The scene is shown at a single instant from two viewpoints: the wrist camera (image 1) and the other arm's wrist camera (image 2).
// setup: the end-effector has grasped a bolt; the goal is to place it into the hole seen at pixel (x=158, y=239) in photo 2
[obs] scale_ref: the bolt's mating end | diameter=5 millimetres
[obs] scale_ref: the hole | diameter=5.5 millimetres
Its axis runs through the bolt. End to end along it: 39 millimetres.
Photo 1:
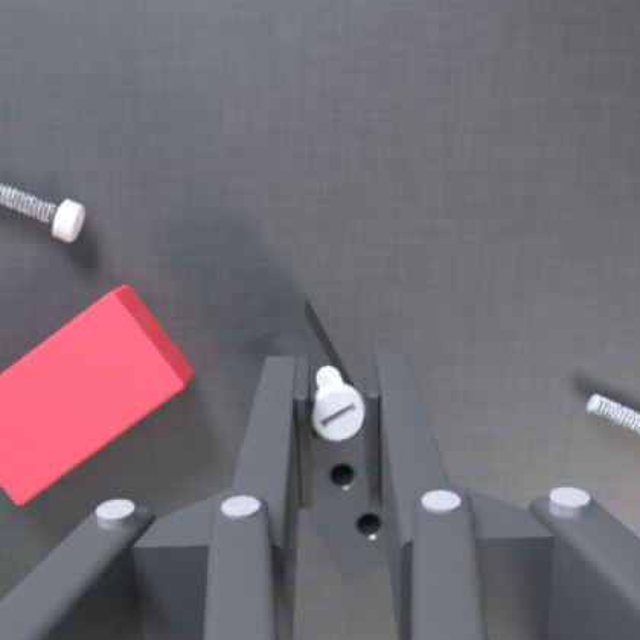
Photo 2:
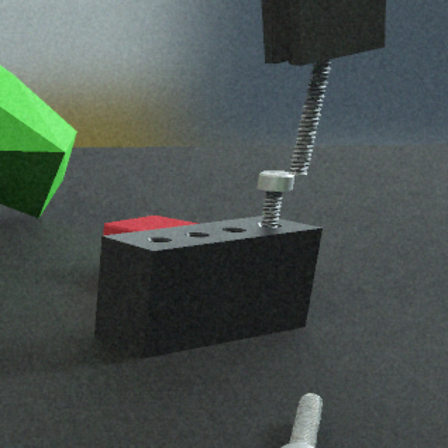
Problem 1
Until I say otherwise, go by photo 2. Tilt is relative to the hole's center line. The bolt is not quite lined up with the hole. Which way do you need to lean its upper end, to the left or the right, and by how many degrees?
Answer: To the left, 3°

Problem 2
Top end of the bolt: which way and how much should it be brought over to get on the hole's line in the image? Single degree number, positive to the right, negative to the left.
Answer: -3°

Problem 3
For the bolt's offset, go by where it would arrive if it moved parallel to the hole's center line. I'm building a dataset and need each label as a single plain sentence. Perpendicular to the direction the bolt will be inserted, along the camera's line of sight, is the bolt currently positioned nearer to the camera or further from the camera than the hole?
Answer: It is positioned further from the camera.

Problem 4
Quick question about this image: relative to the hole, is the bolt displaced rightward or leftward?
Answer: It's displaced rightward.

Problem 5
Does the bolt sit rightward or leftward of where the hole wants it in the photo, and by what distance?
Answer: Rightward, 33.9 mm

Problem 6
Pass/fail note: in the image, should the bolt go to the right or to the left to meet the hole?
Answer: To the left

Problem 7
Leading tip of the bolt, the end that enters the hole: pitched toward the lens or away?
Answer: Away
